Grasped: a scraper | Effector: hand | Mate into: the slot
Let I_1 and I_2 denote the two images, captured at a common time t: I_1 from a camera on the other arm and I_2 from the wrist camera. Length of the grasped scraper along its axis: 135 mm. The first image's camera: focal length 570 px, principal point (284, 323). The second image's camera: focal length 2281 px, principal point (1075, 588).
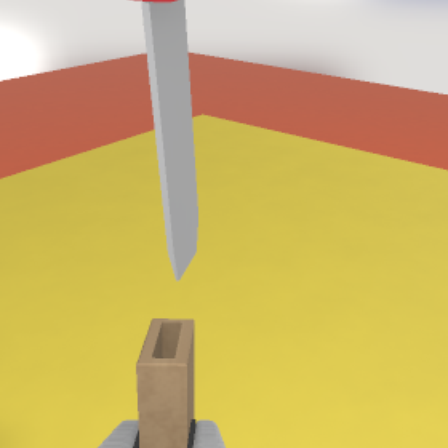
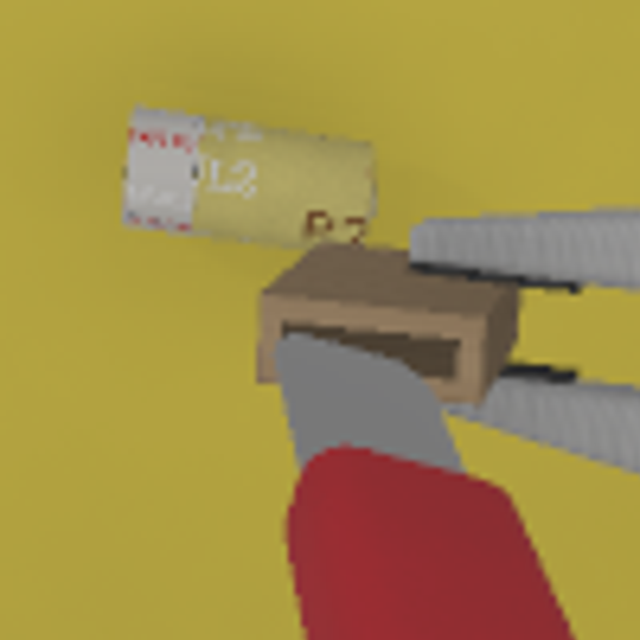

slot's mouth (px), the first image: (168, 339)
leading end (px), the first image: (186, 265)
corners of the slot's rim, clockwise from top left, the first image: (162, 322), (182, 322), (174, 358), (151, 357)
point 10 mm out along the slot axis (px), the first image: (167, 298)
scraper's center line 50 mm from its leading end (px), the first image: (165, 6)
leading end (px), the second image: (345, 349)
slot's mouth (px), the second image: (370, 351)
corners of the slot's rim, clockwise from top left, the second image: (282, 321), (459, 339), (457, 380), (281, 363)
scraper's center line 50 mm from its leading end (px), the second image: (398, 510)
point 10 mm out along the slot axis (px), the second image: (354, 371)
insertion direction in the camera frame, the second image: [-0.11, -0.32, 0.94]
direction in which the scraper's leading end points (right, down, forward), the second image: [-0.37, -0.38, 0.85]
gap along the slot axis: 17.7 mm
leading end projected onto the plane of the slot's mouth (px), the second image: (376, 314)
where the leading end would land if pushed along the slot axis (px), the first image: (187, 340)
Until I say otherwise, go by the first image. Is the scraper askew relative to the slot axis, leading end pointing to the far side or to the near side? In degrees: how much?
far side, 16 degrees
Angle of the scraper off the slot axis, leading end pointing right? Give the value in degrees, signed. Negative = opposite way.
4
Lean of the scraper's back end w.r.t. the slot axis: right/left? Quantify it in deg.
left, 4 degrees
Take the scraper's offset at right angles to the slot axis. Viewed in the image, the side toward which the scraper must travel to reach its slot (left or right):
Left
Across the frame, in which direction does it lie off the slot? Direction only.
right
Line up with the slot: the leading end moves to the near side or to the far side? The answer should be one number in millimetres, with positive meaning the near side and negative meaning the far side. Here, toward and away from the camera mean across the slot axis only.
-0.8
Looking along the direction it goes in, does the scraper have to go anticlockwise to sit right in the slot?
Yes
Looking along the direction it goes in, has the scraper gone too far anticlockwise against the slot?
No
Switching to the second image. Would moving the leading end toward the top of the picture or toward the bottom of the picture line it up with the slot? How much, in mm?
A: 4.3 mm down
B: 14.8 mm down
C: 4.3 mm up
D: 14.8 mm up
A
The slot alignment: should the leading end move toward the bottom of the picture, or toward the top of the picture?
down
